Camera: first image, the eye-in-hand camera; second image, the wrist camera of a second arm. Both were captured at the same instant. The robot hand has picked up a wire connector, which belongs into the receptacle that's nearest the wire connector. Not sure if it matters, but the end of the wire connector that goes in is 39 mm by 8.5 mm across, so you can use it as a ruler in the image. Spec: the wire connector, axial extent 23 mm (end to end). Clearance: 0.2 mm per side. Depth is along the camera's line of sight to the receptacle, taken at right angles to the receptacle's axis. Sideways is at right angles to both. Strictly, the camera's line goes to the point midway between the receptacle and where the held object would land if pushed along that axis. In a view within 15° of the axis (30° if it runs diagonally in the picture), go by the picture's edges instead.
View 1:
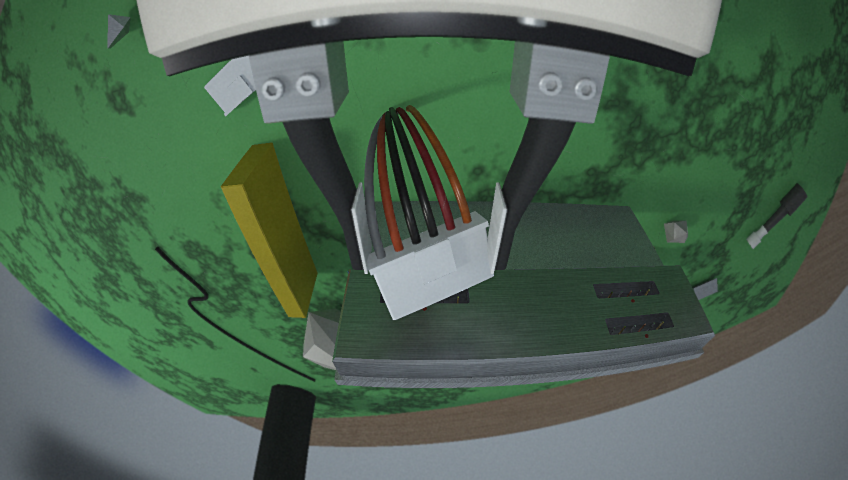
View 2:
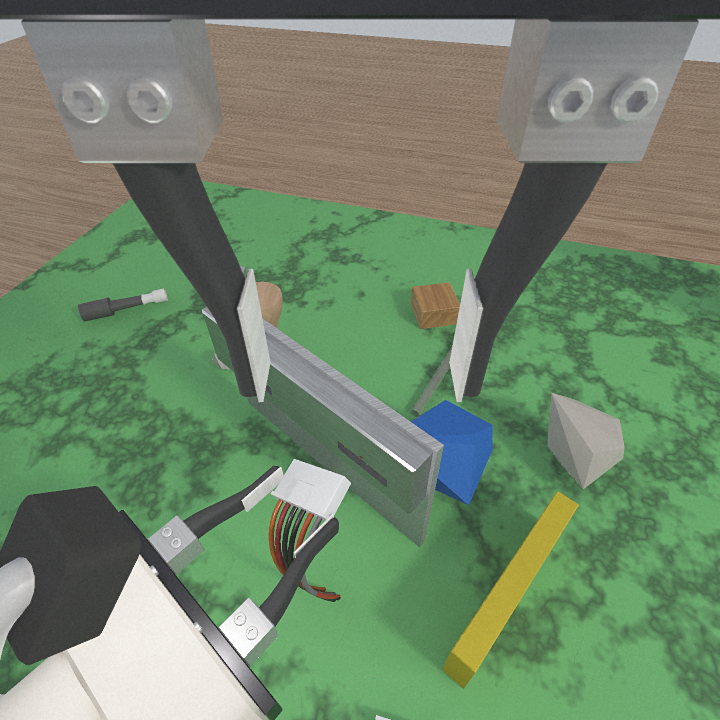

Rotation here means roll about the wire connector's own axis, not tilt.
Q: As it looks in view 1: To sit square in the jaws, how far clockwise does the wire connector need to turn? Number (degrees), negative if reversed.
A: +21
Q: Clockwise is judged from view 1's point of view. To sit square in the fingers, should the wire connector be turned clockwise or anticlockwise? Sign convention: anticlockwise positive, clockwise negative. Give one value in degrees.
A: -21
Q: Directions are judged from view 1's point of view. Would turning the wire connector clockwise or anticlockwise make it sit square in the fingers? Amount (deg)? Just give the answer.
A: clockwise, 21 degrees
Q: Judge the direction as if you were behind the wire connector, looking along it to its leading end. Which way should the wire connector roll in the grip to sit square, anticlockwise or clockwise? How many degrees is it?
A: clockwise, 21 degrees
